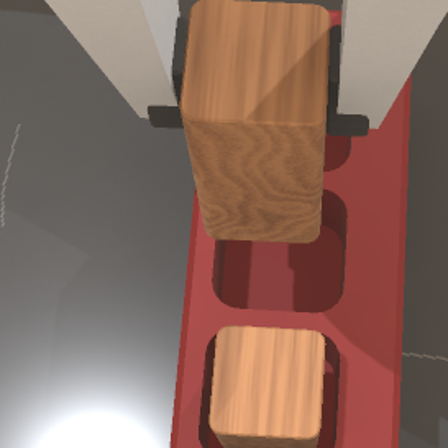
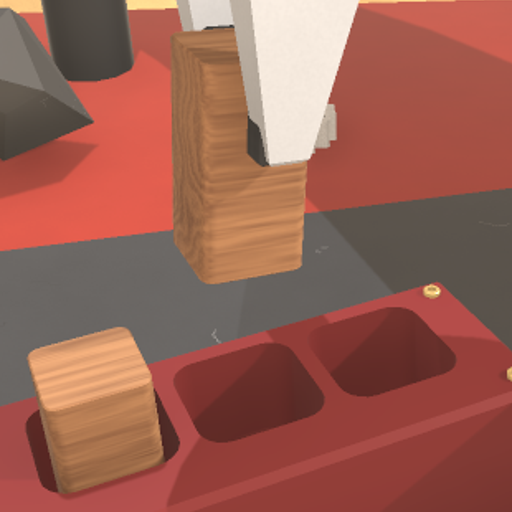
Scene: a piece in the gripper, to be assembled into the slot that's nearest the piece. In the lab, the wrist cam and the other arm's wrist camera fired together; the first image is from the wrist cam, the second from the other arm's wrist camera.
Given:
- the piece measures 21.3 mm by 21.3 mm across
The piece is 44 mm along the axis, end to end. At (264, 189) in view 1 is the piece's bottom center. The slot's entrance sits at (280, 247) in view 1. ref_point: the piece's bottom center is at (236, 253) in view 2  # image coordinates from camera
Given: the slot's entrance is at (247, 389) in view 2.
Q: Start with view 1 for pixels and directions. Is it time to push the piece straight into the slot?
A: No. Tilt the piece's upper end 6° nearer to the camera, pivoting on its bottom. Then guide it straight in.
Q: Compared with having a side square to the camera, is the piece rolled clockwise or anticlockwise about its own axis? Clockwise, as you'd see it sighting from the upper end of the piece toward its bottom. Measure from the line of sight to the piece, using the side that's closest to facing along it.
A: Clockwise
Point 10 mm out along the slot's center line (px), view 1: (279, 233)
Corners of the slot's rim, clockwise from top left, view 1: (220, 182), (348, 190), (342, 314), (209, 306)
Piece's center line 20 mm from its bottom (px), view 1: (261, 137)
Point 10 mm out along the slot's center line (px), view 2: (244, 352)
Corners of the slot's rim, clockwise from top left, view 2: (166, 370), (282, 337), (334, 408), (206, 449)
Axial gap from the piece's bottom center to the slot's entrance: 33.2 mm
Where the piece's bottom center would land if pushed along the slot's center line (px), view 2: (247, 381)
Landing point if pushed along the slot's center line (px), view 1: (269, 242)
